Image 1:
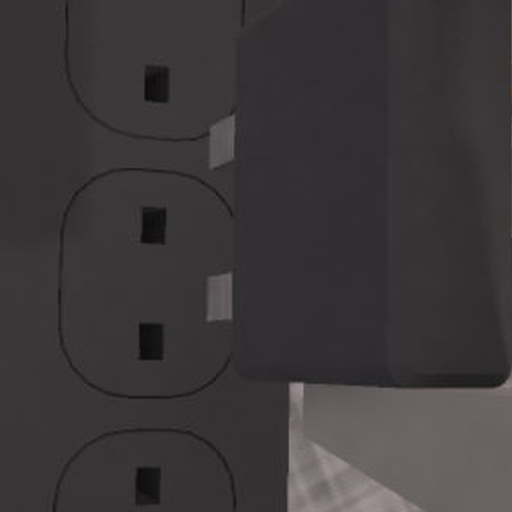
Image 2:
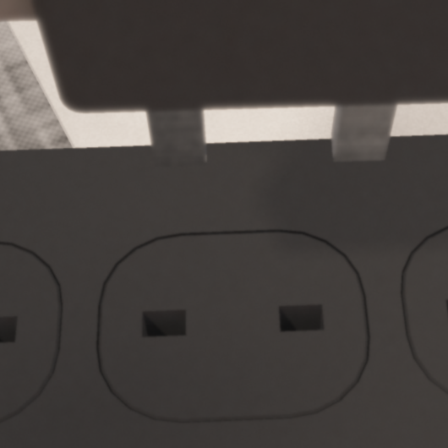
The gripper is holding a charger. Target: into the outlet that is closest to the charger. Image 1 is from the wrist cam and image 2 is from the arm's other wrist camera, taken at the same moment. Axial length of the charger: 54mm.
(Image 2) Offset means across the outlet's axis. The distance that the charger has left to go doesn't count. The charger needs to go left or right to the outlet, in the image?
Left
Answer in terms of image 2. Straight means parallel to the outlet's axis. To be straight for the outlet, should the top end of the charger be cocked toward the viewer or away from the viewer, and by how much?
Away from the viewer, 7°
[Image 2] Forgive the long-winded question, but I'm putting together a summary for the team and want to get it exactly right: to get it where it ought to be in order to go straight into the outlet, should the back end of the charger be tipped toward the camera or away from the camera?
Away
